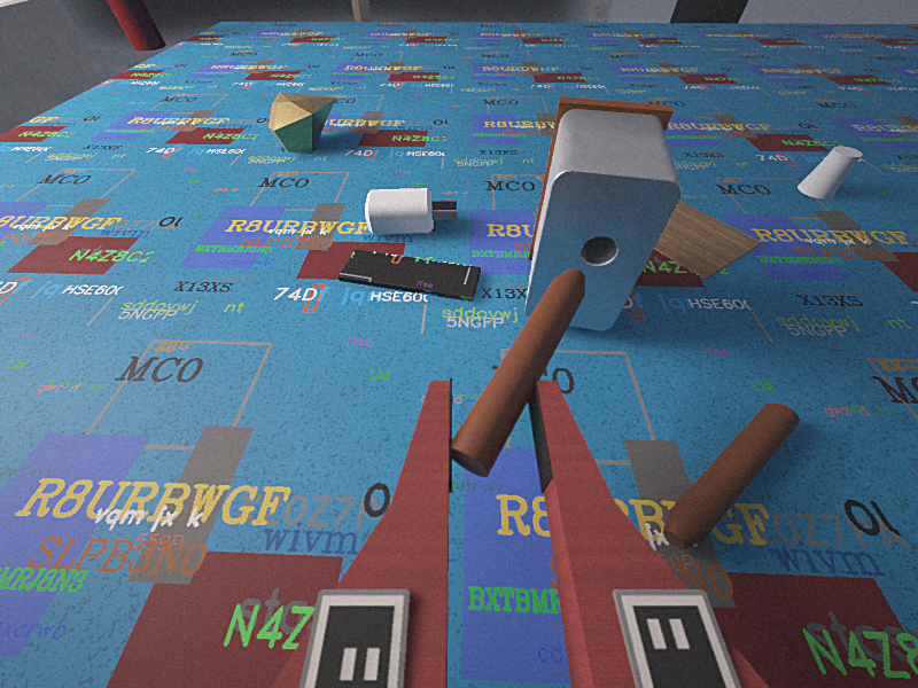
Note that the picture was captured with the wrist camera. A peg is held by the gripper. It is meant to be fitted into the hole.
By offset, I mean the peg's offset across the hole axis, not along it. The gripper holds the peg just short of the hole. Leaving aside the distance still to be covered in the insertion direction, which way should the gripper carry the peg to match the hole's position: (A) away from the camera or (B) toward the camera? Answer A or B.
A
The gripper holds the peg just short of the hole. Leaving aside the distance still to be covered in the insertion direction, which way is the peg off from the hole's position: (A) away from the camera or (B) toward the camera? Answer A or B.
B
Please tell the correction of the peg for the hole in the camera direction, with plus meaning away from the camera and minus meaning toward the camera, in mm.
+6.0 mm
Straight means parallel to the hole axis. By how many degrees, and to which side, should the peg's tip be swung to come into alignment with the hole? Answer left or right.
18 degrees, left
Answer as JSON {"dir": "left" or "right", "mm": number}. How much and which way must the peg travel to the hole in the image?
{"dir": "right", "mm": 8.5}
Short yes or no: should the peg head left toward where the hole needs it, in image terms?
No
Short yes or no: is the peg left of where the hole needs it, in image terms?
Yes
